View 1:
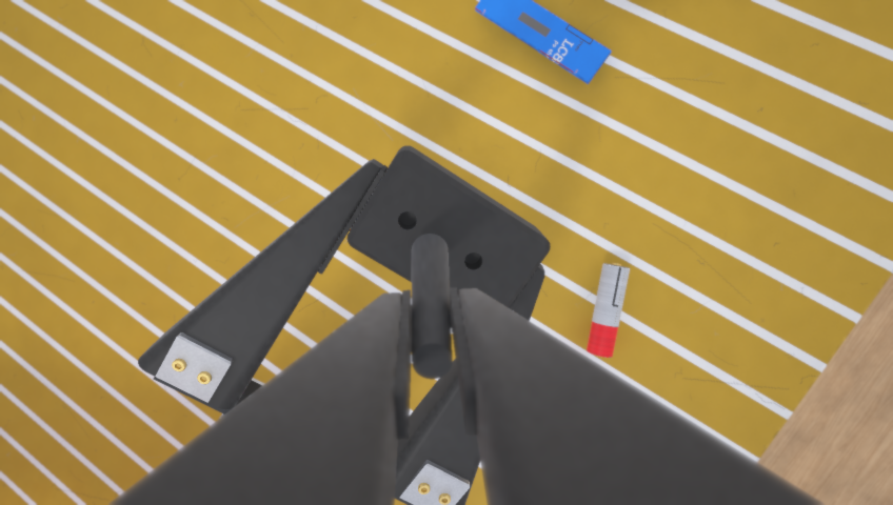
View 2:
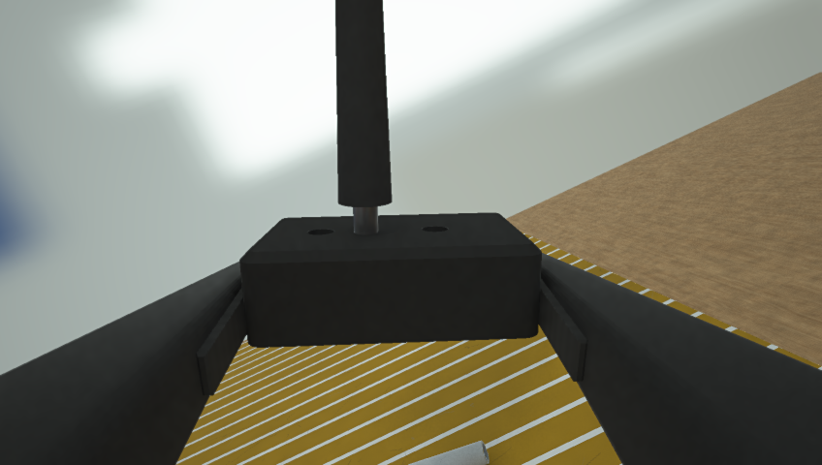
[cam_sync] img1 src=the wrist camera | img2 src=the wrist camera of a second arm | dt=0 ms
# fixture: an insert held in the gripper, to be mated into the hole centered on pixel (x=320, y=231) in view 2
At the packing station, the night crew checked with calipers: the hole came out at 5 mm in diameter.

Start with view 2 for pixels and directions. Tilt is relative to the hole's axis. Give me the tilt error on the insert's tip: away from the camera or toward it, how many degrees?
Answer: Away from the camera, 2°
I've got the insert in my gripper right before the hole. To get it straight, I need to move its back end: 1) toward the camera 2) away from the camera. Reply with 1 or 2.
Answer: 2
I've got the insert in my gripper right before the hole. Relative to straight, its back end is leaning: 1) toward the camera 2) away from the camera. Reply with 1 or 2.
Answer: 1
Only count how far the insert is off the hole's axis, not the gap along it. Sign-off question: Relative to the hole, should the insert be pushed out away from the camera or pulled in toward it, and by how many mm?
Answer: Out away from the camera, 3.3 mm
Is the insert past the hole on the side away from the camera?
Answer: No
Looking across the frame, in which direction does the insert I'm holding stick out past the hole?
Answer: To the right.
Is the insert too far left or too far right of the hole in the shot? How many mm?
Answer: Right, 8.3 mm
